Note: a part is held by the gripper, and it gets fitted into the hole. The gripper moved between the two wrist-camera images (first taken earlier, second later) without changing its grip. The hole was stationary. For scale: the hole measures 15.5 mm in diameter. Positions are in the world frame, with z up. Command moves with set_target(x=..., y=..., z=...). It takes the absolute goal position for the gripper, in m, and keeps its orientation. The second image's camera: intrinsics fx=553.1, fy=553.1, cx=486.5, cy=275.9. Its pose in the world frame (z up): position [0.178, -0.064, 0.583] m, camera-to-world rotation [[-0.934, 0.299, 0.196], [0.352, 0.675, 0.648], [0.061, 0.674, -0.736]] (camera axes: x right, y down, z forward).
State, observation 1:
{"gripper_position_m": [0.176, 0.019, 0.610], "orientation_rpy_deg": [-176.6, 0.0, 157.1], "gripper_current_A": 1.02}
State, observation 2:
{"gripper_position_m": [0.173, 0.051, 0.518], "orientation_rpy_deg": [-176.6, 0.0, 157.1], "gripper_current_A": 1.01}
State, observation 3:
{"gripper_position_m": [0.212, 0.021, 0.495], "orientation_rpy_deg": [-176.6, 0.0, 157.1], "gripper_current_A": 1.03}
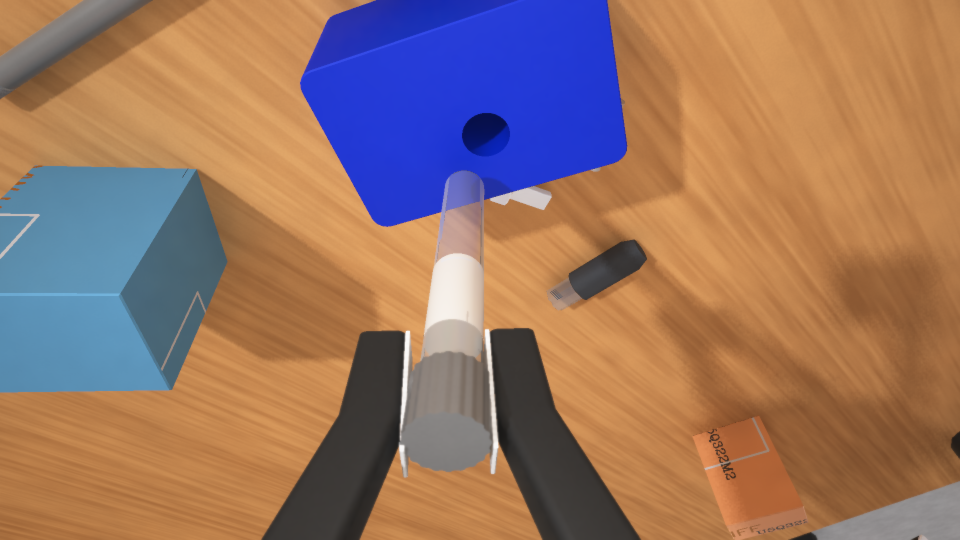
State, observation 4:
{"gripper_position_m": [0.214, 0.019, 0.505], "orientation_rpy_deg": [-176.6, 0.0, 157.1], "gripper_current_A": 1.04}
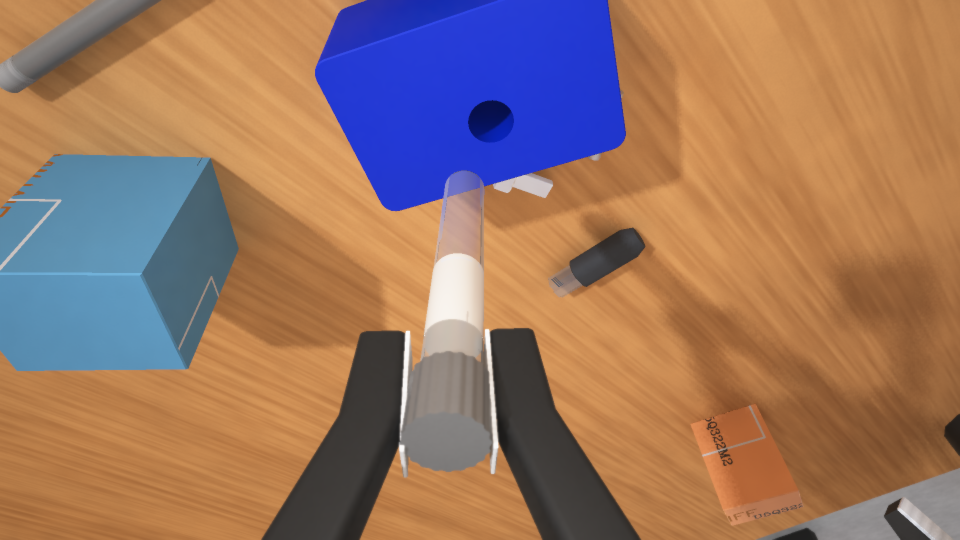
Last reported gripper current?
1.04 A
